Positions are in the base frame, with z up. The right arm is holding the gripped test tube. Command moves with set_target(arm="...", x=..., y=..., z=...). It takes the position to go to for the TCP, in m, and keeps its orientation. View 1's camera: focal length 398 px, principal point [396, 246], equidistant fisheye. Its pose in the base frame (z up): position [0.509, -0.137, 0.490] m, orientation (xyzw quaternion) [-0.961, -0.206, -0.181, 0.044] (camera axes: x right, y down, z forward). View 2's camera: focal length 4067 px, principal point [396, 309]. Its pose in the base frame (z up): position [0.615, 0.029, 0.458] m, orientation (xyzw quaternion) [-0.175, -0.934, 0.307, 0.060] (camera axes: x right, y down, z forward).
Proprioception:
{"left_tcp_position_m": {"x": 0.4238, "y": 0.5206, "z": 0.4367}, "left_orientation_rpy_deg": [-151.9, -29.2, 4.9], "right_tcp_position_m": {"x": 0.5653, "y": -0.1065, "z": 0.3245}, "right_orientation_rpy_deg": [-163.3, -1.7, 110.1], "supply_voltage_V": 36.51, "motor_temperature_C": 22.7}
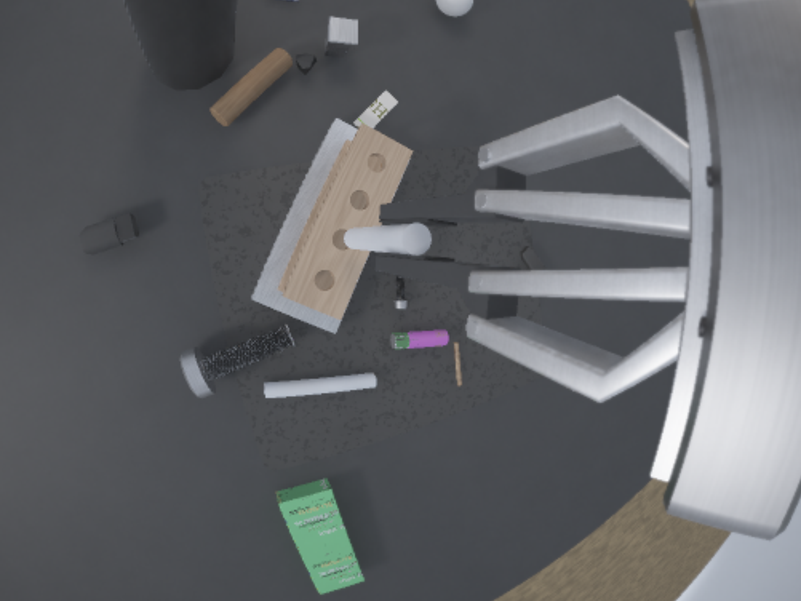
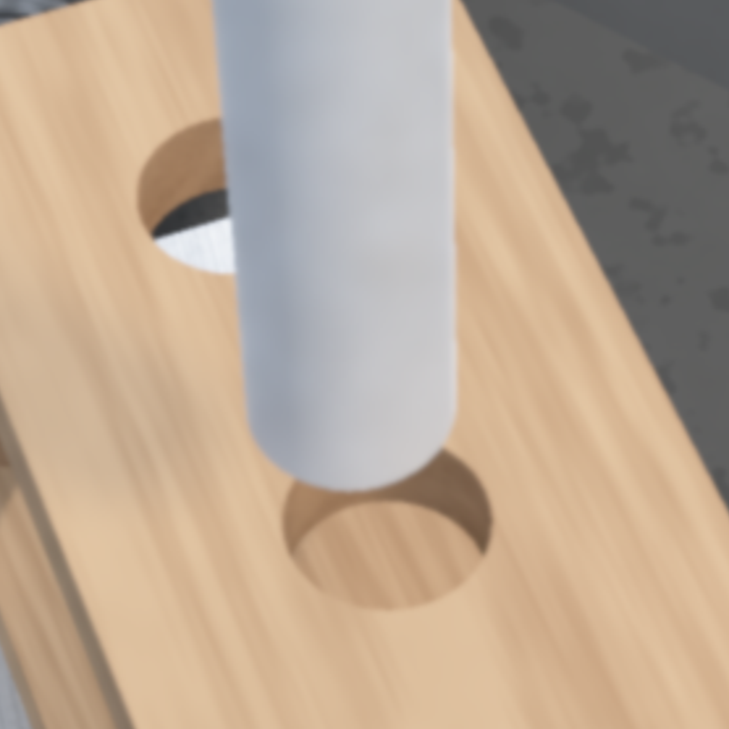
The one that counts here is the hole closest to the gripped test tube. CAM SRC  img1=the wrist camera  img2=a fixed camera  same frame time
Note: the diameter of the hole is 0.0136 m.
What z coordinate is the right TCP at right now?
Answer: 0.3245
